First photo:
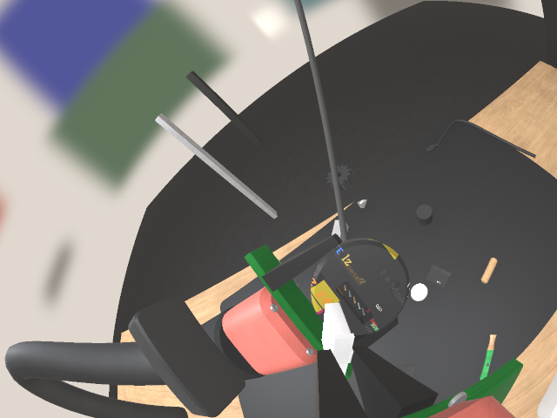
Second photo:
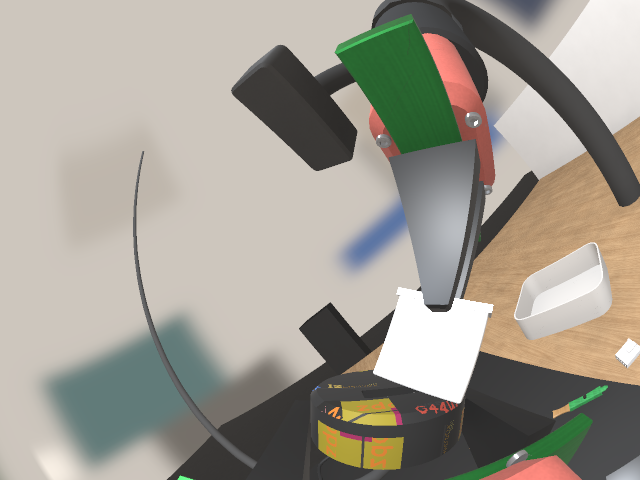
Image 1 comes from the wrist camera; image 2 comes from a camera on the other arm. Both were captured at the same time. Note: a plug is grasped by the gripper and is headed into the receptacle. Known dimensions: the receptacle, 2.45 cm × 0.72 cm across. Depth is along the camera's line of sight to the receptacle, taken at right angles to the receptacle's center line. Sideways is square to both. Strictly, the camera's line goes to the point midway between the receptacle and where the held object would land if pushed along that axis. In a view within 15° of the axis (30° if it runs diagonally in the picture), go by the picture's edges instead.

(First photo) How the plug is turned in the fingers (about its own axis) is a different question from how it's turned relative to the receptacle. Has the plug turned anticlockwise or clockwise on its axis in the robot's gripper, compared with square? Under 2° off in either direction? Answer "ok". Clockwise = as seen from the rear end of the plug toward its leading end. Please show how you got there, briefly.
Across its leading end, its midline runs from (323, 323) to (337, 321)
Square in the fingers, that would run from (323, 323) to (337, 321)
So it's rolled about 0°
=> ok
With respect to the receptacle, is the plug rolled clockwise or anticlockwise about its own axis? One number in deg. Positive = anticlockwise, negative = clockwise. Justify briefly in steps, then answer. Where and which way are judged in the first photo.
Across its leading end, its midline runs from (323, 323) to (337, 321)
Matched to the receptacle, that would run from (324, 326) to (336, 318)
So it's rolled about 38° clockwise
=> -38
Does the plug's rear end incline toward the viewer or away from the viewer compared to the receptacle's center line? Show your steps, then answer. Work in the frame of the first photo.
If it were straight, the plug would be seen about 26° from end-on
It's seen about 43° from end-on
Its rear end leans 43 - 26 = 17° away from the viewer, so its leading end points toward the viewer
=> away
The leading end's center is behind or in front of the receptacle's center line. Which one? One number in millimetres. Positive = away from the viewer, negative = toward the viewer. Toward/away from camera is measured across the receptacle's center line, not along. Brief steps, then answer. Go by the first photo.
The first photo: leading end at (330, 322), receptacle at (355, 303)
The second photo: leading end at (417, 388), receptacle at (402, 390)
Let g be the gap along the axis, d the offset away from the first photo's camera, and s the offset to the right in the first photo
s ≈ -12.3 mm
In the first photo it looks 6.5 mm out along the axis: 0.36 g + 0.92 d + 0.14 s = 6.5
In the second photo it looks 0.4 mm out along the axis: 0.94 g - 0.08 d + 0.33 s = 0.4
Solving: g = 5.3 mm, d = 6.9 mm
=> 6.9
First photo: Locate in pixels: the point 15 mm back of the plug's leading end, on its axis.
(336, 344)
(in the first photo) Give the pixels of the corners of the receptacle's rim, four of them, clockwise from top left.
(334, 288), (347, 280), (374, 316), (362, 324)
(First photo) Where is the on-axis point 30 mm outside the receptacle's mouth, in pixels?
(360, 331)
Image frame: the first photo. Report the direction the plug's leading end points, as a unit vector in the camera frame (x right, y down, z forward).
[0.02, -0.20, 0.98]
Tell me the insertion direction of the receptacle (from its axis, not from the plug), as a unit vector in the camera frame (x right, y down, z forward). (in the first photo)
[0.26, 0.07, 0.96]
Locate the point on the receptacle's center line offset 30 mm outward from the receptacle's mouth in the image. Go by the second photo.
(402, 294)
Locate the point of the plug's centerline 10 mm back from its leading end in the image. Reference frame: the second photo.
(430, 351)
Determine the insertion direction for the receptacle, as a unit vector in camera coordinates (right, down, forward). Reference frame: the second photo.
[0.01, 0.97, -0.26]
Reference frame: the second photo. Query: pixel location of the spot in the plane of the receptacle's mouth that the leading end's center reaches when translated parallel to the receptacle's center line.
(416, 406)
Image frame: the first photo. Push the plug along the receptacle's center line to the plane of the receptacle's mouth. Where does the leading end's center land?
(330, 318)
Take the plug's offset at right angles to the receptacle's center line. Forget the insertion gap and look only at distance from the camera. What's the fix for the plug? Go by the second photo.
Move it away from the camera.
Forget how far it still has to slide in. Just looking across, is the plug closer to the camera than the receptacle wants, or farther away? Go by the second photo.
closer
